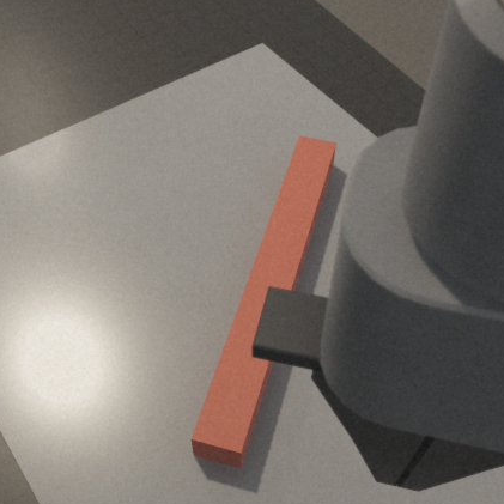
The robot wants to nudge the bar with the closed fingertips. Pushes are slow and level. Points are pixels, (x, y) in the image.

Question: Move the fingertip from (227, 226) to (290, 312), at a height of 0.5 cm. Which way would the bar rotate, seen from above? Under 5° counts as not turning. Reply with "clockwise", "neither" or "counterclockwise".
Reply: neither

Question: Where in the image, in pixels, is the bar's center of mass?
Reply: (274, 278)
